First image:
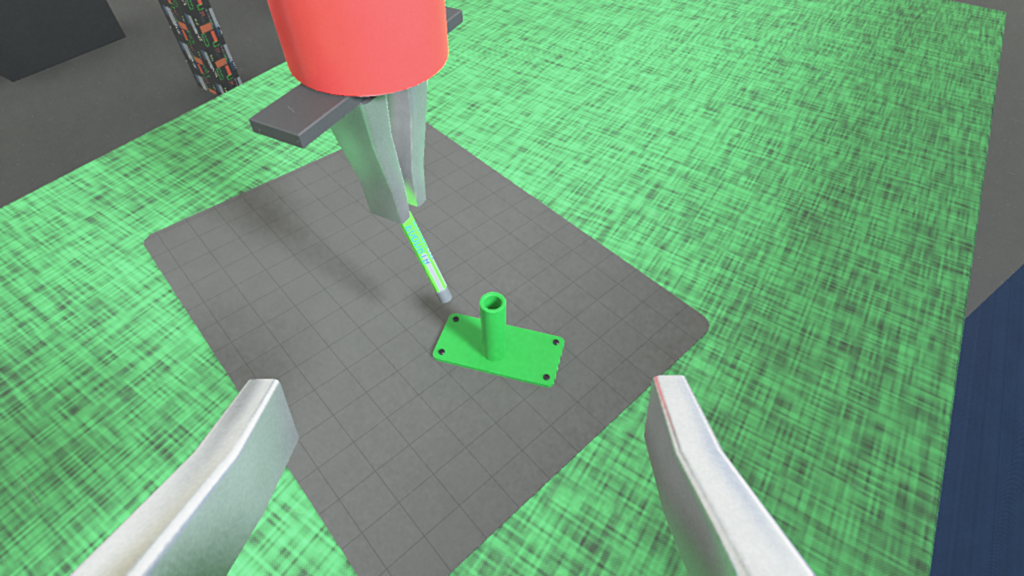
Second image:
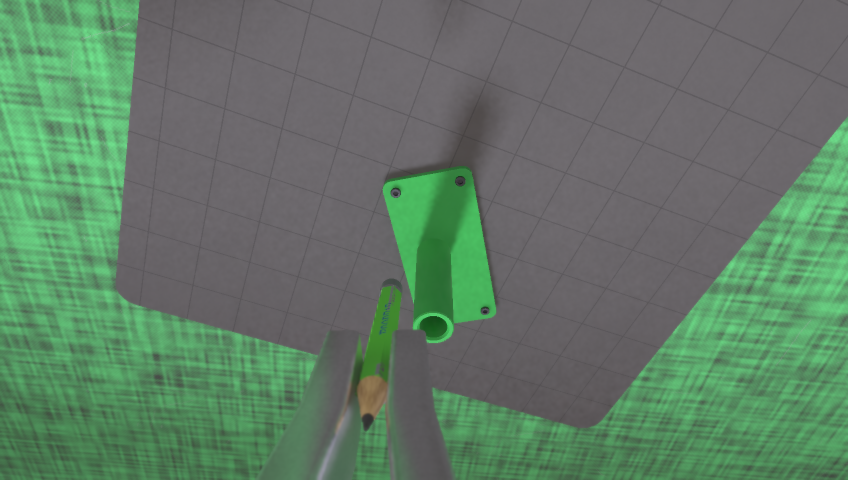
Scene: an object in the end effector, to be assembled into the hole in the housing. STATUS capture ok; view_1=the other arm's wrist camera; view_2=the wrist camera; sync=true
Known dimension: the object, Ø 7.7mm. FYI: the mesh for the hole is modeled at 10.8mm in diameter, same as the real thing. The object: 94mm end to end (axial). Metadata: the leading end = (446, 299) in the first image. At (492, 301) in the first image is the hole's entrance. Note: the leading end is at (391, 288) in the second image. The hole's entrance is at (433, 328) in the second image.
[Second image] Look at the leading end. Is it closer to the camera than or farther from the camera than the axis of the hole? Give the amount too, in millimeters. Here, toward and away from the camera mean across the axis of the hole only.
21.6 mm closer
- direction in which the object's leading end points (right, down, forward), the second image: [-0.01, -0.18, 0.98]
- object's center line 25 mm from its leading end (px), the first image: (429, 266)
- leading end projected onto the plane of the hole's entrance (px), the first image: (447, 305)

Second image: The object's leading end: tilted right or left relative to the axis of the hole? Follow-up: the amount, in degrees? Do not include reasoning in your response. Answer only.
0.4 degrees left

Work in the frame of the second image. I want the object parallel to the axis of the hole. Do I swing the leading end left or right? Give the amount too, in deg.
0.4 degrees right
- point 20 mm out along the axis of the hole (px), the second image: (433, 366)
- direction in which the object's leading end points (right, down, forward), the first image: [0.30, 0.75, 0.59]
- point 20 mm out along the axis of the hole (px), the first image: (491, 279)
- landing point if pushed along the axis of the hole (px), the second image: (392, 279)
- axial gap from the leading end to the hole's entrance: 5.1 mm
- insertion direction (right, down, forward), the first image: [0.00, 0.65, 0.76]

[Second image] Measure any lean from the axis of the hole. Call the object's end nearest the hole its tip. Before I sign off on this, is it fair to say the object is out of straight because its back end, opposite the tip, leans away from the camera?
No

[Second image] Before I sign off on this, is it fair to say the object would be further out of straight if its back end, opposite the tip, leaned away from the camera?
No
